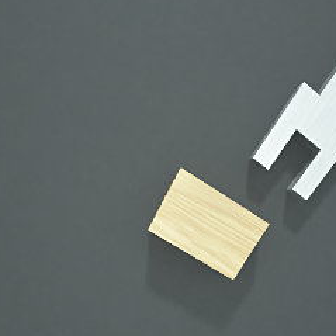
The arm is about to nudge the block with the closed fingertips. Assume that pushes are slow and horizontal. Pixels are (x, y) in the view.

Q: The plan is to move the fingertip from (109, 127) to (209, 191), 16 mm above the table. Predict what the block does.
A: It slides, and turns clockwise by about 30° (seen from above).
